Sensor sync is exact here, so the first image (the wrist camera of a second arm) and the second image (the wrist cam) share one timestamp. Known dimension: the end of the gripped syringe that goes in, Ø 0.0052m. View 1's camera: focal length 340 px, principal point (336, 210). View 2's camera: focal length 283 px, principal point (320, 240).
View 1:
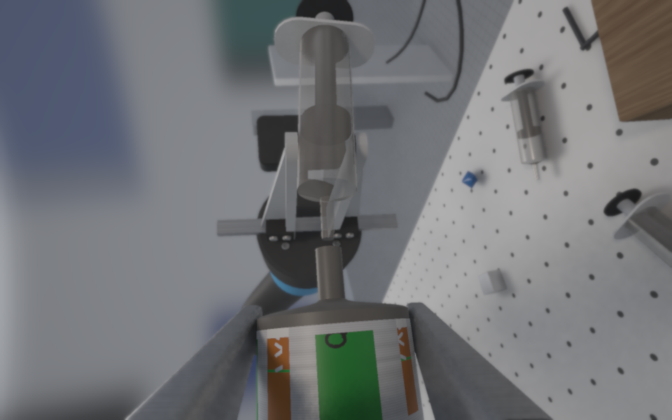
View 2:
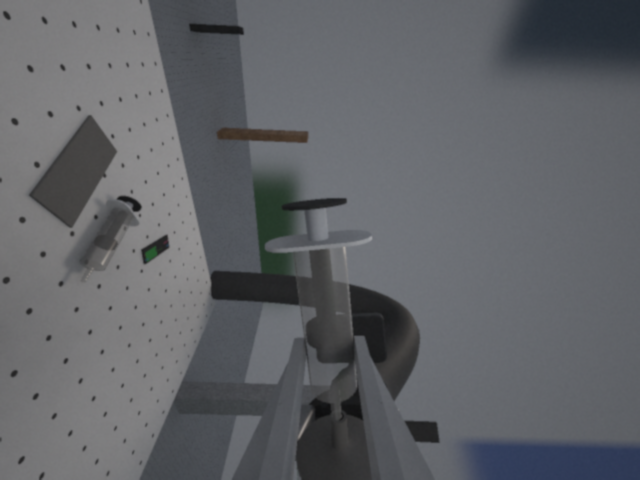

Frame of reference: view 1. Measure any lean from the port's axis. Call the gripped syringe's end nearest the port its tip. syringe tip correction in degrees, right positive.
3
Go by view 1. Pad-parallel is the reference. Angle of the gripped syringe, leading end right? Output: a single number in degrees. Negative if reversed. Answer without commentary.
-3
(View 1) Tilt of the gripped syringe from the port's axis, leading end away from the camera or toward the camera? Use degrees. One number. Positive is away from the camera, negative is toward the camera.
-1
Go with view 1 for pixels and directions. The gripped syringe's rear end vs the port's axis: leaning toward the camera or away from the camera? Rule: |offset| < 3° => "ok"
ok
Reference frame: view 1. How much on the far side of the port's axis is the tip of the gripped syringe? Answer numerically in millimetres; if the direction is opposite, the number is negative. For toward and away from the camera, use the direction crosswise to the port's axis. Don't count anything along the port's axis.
5.3
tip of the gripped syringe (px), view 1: (327, 238)
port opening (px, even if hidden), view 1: (328, 248)
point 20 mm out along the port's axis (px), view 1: (324, 191)
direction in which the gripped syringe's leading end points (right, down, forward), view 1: [0.02, 0.94, -0.35]
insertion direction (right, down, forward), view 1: [0.08, 0.94, -0.33]
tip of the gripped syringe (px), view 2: (337, 416)
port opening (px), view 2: (338, 416)
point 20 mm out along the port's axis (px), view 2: (337, 381)
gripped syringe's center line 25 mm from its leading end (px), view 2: (332, 371)
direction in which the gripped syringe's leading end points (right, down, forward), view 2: [0.10, 0.97, 0.22]
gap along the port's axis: 4.7 mm
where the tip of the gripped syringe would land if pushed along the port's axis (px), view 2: (337, 425)
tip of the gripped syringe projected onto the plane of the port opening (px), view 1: (328, 252)
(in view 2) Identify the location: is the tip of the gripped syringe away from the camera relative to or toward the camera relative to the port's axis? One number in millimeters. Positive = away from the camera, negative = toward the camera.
-5.2
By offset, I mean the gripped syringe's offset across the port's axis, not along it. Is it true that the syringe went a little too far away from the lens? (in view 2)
No
